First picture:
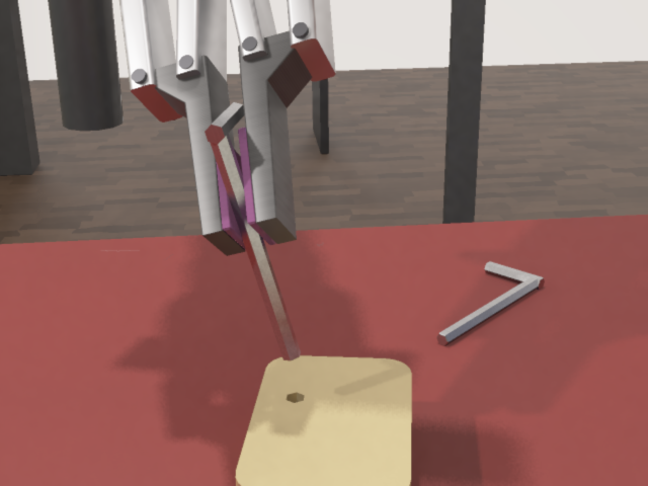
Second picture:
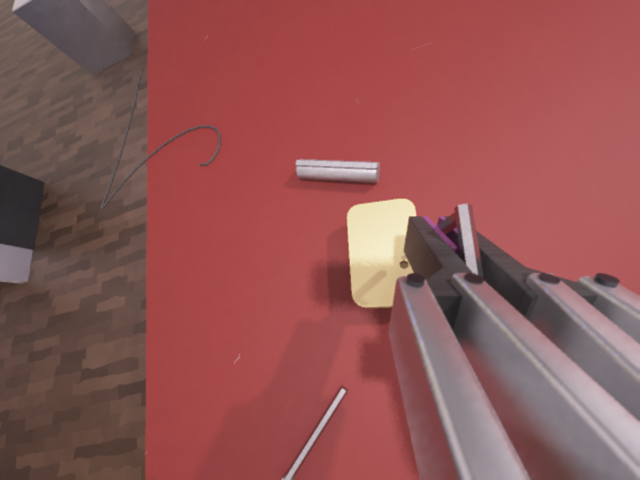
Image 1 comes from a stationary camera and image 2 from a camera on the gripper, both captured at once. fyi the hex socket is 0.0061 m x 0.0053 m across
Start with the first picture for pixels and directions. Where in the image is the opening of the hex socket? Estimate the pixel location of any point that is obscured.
[295, 397]
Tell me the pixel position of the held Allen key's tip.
[292, 357]
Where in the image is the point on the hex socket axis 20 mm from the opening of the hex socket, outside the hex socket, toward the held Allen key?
[293, 338]
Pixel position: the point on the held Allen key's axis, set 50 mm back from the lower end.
[239, 198]
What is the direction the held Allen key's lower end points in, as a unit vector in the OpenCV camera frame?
[0.28, 0.91, 0.31]
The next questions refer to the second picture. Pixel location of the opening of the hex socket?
[404, 264]
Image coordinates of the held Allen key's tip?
[404, 255]
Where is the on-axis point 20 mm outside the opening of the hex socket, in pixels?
[404, 258]
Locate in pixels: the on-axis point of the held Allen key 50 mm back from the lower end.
[440, 230]
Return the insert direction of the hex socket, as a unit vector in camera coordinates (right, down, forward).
[0.27, 0.27, 0.92]
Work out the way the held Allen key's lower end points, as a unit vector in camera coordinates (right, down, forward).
[0.00, 0.26, 0.97]
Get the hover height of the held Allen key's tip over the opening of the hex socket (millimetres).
15.1 mm
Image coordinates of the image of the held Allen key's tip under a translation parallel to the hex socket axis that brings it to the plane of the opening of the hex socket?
[403, 260]
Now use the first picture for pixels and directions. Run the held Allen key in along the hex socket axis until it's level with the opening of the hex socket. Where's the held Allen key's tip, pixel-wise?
[293, 402]
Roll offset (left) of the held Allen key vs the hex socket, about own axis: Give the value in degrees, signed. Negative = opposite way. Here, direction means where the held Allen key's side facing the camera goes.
2
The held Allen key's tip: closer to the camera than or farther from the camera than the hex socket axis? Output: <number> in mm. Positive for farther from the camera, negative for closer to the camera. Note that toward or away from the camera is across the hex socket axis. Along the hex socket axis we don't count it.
-2.6
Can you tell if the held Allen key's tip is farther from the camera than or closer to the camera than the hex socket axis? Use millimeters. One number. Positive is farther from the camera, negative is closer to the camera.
-2.6
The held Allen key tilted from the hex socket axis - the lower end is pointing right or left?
right
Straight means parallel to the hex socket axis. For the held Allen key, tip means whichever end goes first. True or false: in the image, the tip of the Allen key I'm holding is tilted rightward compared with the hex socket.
True
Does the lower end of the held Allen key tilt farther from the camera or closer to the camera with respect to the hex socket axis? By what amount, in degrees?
closer, 4 degrees
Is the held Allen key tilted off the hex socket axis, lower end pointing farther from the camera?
no
